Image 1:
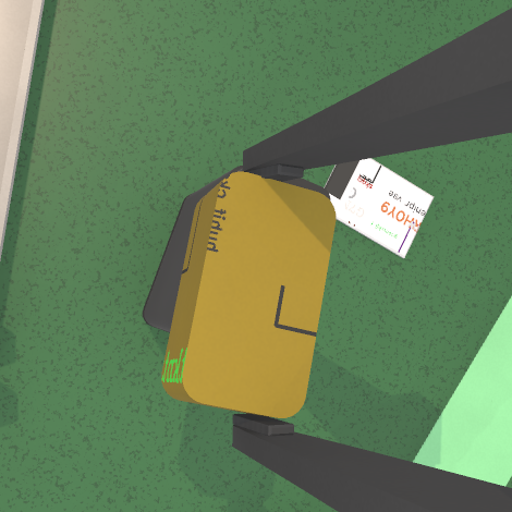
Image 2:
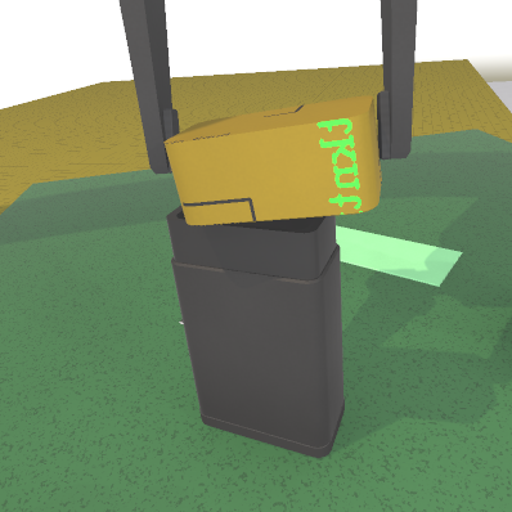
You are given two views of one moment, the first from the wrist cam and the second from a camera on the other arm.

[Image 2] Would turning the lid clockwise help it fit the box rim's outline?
Yes.
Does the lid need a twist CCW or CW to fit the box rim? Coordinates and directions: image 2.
It needs an 8° twist CW.
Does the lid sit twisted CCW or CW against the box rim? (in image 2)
It sits twisted 8° CCW.
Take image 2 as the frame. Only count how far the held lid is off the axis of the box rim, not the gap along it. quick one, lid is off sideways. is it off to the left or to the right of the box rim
to the right
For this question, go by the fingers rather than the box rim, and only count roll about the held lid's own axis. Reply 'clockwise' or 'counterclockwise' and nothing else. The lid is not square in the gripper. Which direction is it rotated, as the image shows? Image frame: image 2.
clockwise
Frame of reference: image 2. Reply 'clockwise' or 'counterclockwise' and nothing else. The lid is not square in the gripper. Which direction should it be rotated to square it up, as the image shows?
counterclockwise
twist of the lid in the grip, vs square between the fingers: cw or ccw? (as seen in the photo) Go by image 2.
cw
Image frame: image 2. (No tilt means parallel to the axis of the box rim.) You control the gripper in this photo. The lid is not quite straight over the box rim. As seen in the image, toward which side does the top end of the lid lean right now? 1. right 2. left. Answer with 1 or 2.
2
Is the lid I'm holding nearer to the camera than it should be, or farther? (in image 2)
It's nearer than it should be.
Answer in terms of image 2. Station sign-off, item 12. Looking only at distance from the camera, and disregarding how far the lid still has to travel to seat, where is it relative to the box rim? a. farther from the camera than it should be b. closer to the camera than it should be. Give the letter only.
b
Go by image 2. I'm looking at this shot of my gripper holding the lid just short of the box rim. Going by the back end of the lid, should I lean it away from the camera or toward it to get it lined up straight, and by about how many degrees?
Toward the camera, 3°
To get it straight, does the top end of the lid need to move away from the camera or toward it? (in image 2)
Toward
